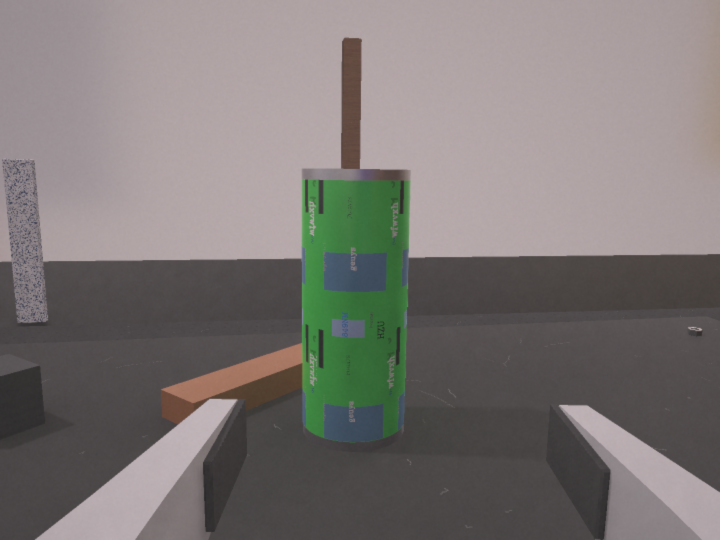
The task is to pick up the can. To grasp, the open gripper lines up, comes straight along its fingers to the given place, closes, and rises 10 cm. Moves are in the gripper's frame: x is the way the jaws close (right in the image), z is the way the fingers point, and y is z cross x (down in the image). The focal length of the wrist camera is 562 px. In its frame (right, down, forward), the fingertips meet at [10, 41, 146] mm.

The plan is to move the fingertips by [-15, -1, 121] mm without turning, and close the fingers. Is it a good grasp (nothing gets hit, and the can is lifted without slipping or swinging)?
No.

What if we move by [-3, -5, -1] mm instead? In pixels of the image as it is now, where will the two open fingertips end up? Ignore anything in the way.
[231, 410] and [537, 416]

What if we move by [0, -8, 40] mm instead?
[272, 349] and [510, 353]

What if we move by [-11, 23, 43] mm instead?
[243, 433] and [471, 437]
